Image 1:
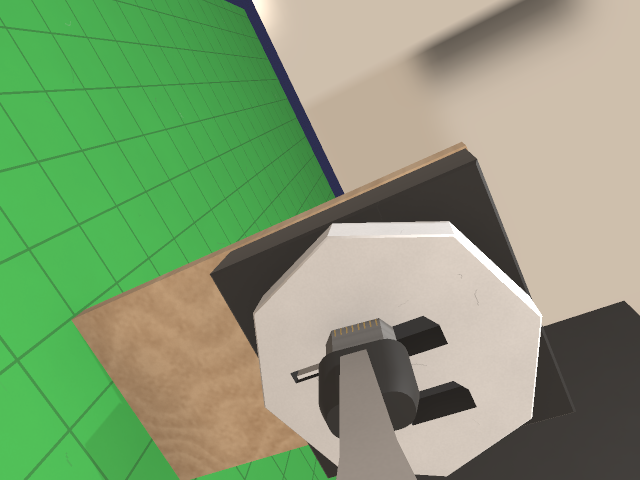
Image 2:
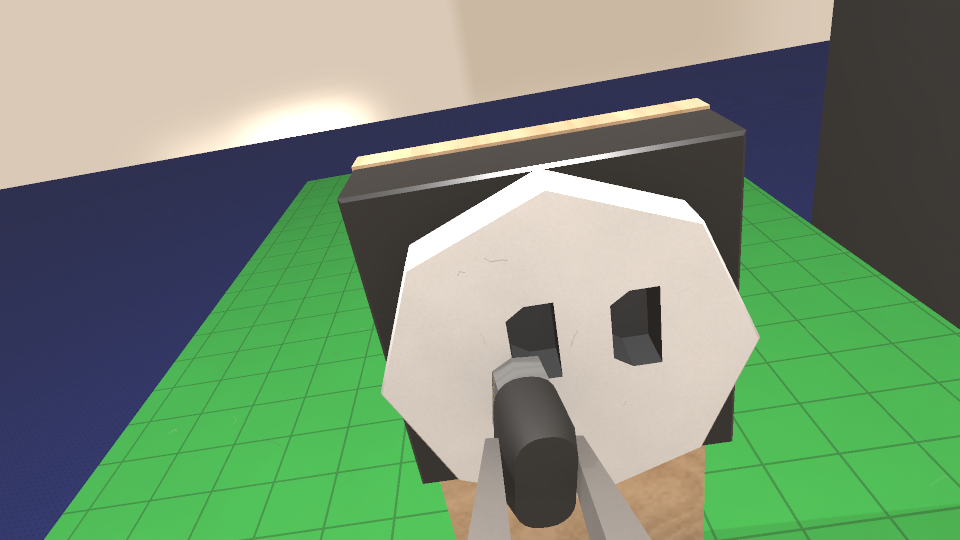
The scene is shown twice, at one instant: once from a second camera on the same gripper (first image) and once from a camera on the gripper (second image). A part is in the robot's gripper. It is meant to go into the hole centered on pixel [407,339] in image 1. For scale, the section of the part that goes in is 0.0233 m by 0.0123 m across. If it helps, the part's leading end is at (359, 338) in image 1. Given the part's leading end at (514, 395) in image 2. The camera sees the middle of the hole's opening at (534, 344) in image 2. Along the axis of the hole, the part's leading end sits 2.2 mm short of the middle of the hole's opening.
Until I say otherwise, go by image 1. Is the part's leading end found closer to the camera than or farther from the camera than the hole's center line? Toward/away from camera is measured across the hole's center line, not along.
closer

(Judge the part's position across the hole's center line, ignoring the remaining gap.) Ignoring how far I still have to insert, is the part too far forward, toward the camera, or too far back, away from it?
It's too far forward.

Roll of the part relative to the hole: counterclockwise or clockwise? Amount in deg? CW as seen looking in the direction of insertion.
9° clockwise

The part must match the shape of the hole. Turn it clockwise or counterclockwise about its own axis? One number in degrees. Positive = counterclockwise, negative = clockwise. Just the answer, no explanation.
9

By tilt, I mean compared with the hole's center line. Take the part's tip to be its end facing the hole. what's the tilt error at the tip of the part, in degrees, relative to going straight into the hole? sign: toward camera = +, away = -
+5°

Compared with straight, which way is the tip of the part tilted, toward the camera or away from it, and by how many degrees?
Toward the camera, 5°

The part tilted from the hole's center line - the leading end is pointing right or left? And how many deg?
8° left
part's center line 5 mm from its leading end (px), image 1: (361, 347)
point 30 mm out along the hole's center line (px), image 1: (411, 396)
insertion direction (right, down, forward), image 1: [0.14, -0.32, 0.94]
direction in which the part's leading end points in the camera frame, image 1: [-0.01, -0.40, 0.92]
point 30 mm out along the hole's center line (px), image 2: (548, 424)
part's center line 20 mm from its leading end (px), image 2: (531, 441)
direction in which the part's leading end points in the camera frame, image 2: [-0.14, -0.34, 0.93]
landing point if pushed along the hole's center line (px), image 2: (514, 390)
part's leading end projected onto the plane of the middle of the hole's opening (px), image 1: (360, 335)
